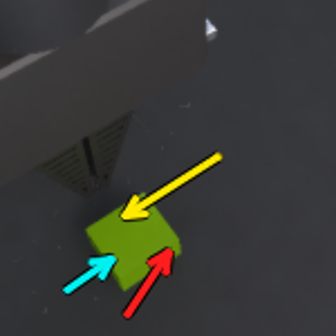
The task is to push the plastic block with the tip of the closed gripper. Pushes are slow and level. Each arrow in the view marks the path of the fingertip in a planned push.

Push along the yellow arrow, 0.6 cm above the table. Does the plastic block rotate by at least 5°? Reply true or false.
true
